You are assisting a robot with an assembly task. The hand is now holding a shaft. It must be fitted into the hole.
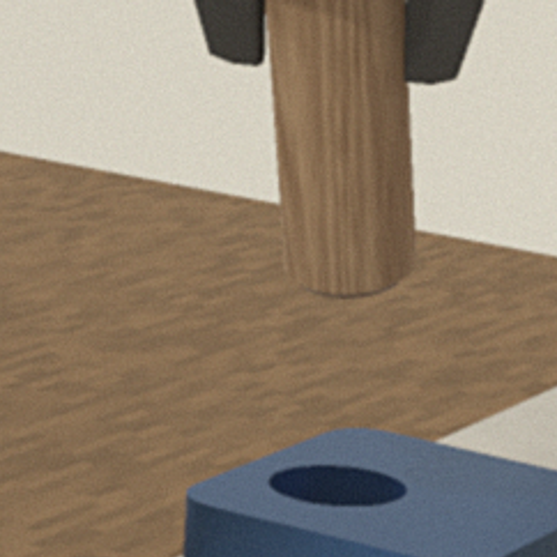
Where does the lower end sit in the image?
(351, 273)
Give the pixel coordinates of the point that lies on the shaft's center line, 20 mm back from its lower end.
(344, 155)
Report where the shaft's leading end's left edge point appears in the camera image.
(298, 275)
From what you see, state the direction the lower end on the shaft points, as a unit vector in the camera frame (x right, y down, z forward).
[0.02, 0.84, 0.55]
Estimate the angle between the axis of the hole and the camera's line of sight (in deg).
72.9°
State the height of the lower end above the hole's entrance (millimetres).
34 mm
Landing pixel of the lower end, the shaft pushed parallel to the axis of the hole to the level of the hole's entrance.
(336, 484)
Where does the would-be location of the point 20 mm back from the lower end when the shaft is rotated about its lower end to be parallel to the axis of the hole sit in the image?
(359, 145)
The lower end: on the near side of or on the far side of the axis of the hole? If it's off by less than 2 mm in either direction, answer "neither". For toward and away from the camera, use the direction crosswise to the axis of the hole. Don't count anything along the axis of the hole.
neither
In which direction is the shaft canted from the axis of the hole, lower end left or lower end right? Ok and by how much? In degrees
Right, 6.4°
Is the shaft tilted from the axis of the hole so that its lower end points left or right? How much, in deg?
Right, 6.4°
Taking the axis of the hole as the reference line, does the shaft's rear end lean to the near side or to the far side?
Near side
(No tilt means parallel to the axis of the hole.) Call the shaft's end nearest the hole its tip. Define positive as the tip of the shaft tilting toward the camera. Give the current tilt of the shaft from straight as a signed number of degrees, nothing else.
-15.0
